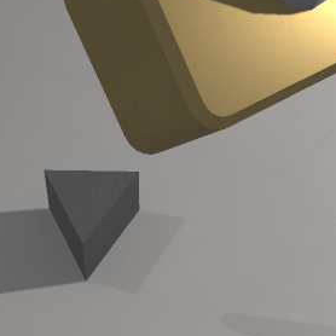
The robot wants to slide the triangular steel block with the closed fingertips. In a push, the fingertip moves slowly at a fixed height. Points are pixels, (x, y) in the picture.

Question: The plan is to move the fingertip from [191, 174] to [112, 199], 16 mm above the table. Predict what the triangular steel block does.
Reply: It slides, and turns counterclockwise by about 20° (seen from above).
